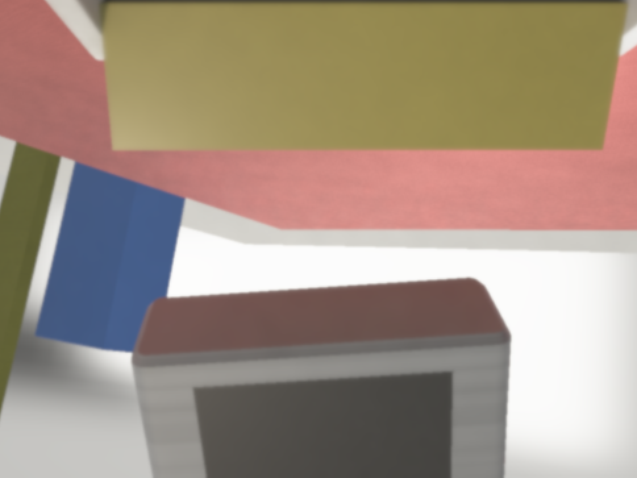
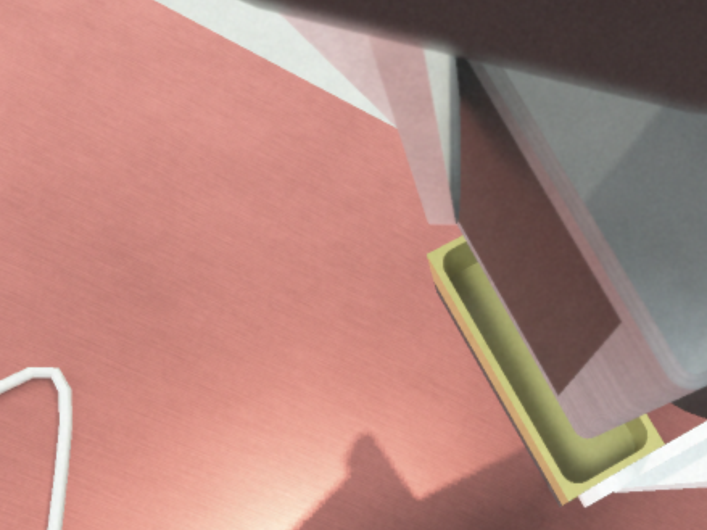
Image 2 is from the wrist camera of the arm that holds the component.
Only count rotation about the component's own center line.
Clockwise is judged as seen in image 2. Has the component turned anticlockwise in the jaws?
yes

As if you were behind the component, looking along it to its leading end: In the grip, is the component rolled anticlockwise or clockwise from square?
anticlockwise
